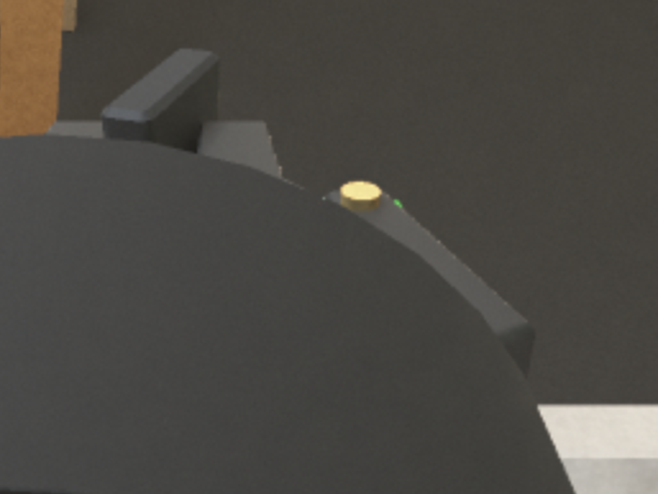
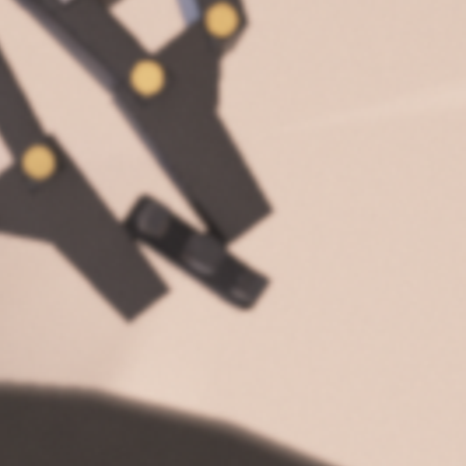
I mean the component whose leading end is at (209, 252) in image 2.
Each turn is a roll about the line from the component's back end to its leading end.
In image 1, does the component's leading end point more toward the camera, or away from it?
Away
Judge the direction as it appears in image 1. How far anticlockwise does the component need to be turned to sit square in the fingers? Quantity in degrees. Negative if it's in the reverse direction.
18
